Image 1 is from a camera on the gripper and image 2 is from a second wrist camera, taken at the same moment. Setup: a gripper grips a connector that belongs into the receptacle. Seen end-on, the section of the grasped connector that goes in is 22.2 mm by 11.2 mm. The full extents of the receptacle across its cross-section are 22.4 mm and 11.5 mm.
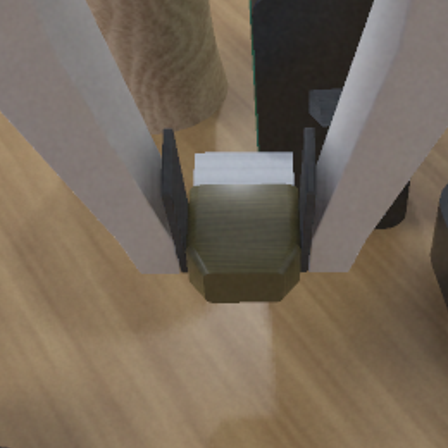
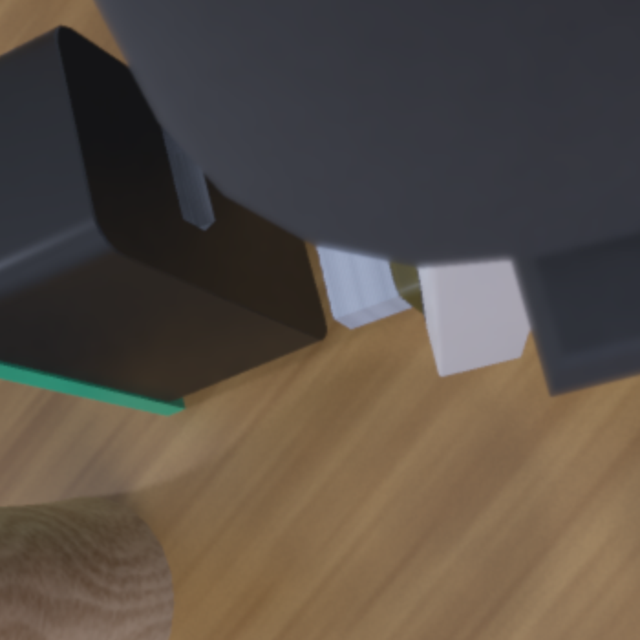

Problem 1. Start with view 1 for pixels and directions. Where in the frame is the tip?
(244, 169)
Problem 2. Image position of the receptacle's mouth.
(353, 106)
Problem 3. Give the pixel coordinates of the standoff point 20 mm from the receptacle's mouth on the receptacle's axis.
(362, 160)
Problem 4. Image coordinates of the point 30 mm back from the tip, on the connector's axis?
(244, 270)
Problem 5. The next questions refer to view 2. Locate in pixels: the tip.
(332, 266)
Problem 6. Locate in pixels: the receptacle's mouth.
(187, 172)
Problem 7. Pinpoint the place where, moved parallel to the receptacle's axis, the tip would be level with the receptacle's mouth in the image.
(220, 314)
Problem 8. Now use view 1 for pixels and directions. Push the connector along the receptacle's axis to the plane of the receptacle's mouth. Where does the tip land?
(242, 110)
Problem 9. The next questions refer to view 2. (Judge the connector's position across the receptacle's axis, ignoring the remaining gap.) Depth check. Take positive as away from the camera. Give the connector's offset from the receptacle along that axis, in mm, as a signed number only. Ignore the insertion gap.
-13
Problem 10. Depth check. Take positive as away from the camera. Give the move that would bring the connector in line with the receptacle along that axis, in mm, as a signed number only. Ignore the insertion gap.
+13
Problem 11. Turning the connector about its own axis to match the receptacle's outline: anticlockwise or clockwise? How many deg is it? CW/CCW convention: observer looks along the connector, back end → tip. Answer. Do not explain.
Anticlockwise, 2°
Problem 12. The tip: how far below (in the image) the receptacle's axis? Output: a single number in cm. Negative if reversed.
2.4
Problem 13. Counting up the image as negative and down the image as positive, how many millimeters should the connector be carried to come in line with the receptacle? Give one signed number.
-24 mm
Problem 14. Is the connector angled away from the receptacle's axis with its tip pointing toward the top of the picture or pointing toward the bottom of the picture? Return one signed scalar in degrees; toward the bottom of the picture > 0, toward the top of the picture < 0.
-3
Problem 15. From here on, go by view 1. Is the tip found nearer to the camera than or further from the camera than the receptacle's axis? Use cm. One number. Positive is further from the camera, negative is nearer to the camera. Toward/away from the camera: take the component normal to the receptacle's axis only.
-0.3
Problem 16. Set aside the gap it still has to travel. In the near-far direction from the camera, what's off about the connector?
It's too near the camera.
